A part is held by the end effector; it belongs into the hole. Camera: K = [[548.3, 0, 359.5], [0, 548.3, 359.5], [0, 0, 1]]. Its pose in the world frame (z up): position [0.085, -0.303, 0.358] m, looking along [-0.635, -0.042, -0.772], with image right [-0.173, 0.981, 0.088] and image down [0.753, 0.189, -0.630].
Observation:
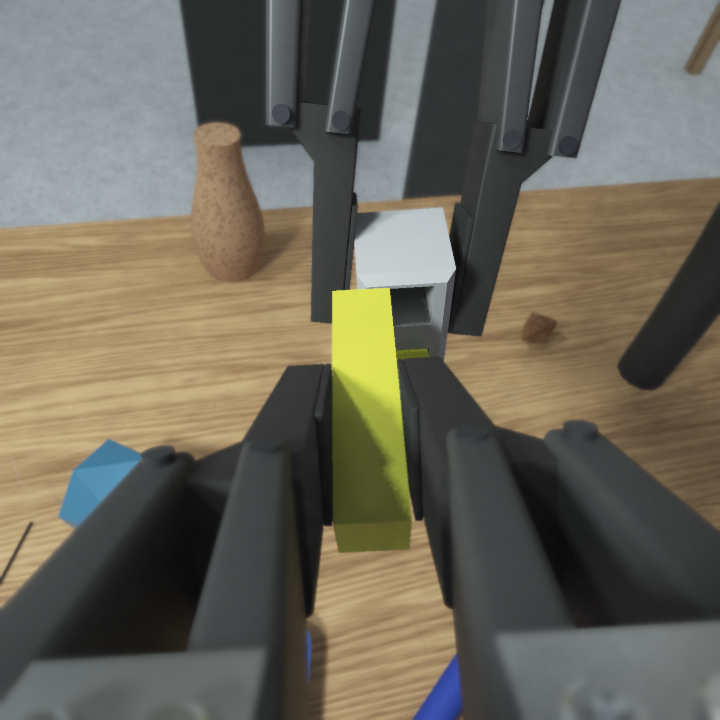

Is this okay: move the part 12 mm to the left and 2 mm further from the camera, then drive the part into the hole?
No. That move goes the wrong way. Shift the part 12 mm to the right and 2 mm further from the camera. Then push it straight in.

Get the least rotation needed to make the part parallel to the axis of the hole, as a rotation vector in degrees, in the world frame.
[0, 2, 1]

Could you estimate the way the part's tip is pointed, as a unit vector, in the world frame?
[-0.98, -0.20, 0.00]

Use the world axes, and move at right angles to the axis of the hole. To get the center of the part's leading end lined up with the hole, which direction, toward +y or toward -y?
+y

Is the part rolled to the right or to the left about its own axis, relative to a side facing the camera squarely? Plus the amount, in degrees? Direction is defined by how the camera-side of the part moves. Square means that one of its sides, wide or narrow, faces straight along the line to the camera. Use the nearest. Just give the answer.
Left, 0.4°

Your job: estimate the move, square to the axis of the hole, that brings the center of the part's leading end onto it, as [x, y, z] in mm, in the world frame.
[-2.7, 11.7, 0.0]
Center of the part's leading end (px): (362, 309)
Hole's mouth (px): (404, 307)
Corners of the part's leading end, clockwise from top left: (332, 290), (389, 287), (389, 326), (336, 329)
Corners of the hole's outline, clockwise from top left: (375, 289), (434, 285), (431, 324), (376, 328)
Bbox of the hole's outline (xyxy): [375, 285, 434, 328]
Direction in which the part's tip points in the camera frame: [-0.03, -0.78, 0.63]
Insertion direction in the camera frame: [-0.05, -0.79, 0.61]
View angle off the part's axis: 45.6°
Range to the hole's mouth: 15.5 cm
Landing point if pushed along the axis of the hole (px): (362, 306)
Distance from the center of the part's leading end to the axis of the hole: 12 mm
